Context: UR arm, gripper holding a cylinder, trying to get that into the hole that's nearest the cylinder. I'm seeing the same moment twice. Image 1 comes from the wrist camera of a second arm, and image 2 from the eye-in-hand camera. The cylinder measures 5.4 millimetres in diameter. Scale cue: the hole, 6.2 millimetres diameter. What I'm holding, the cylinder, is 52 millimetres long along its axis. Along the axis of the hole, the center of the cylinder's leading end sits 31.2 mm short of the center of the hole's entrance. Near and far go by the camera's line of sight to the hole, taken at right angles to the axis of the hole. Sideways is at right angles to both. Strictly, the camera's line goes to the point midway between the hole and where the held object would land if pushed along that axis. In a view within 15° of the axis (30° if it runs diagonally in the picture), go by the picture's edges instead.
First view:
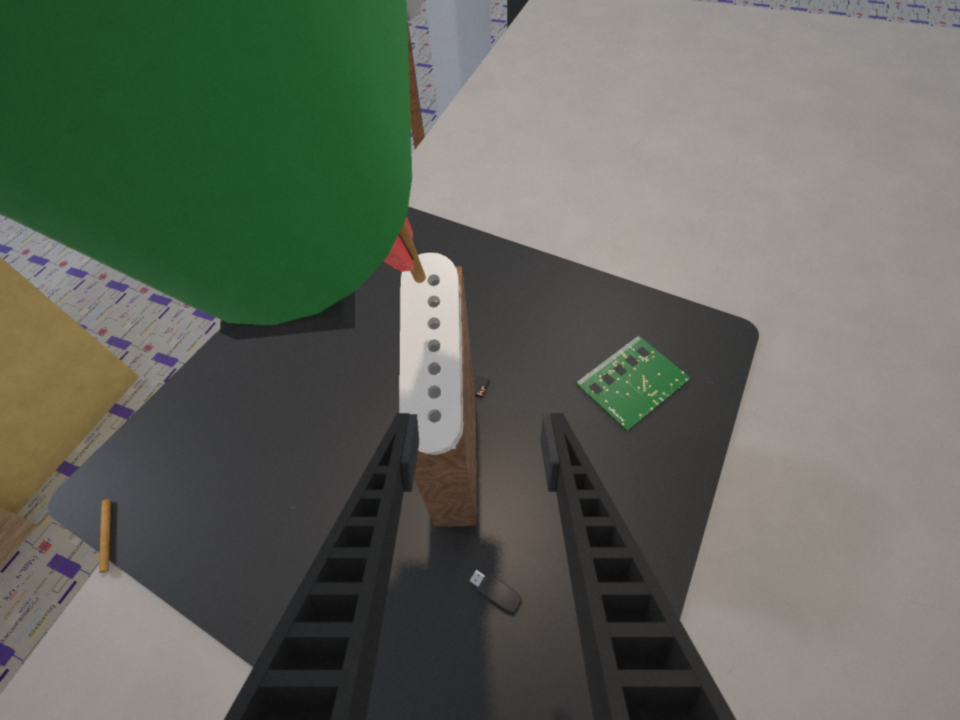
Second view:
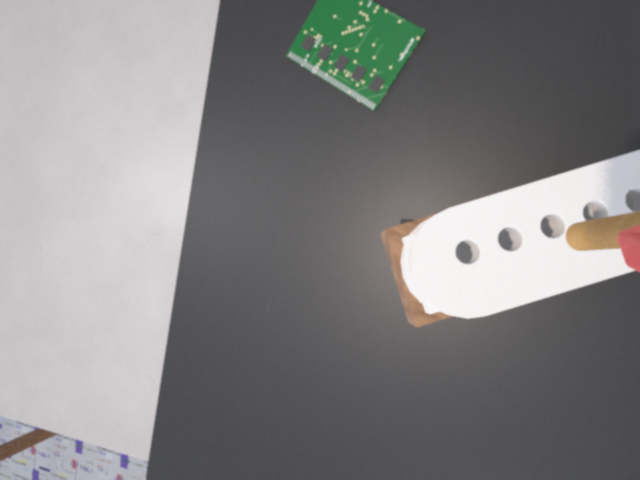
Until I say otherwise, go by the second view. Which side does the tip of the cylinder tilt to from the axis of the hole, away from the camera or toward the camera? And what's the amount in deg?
0 degrees
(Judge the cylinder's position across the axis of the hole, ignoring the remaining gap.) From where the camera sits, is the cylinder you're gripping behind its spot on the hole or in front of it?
Behind
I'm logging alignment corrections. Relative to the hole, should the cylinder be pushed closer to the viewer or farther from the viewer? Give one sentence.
It should be pushed closer to the viewer.
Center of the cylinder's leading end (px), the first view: [419, 277]
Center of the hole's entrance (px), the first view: [433, 301]
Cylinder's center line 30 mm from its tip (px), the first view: [406, 244]
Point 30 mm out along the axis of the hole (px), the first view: [425, 276]
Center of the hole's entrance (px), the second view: [510, 238]
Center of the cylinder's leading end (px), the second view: [580, 236]
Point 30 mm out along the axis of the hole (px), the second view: [569, 227]
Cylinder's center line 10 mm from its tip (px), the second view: [611, 232]
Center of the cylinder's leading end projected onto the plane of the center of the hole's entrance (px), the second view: [516, 246]
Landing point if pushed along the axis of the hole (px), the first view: [429, 303]
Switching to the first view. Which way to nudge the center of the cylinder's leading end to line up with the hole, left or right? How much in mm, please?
Right, 2.3 mm
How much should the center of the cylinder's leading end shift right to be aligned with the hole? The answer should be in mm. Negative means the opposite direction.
2.3
